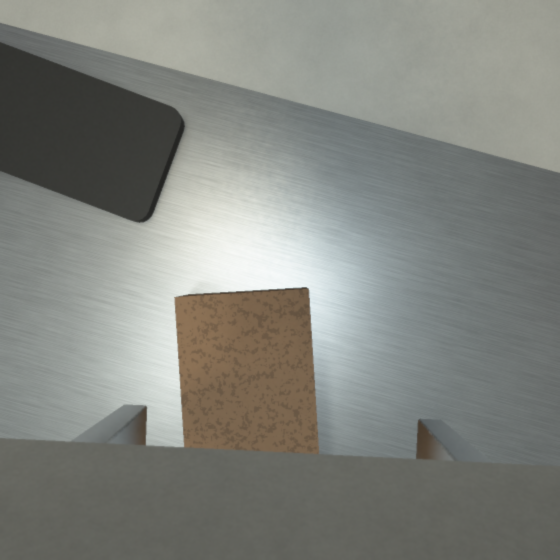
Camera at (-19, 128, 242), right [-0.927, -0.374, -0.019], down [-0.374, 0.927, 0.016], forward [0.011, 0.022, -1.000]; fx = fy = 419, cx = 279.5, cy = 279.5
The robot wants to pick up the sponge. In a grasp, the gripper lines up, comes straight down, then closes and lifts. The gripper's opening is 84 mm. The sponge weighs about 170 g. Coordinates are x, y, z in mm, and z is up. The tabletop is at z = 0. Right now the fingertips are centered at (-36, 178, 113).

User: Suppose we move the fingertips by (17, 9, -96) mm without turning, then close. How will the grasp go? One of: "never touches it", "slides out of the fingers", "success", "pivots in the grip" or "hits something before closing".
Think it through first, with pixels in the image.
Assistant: Open fingertips: (171, 370) and (326, 377)
Their height above the table: 16 mm
Way in: clear.
The fingers overlap it by 13 mm from their tips.
Width at the pads: 70 mm
Once gripped, the pads press on it about 5° from head-on.
Weight: about 170 g
Center of mass: (250, 388), 9 mm horizontally from the middle of where it's gripped
The pads can hold that.
Answer: success

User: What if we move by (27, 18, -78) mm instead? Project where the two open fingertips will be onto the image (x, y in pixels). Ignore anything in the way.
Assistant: (136, 388) and (304, 396)
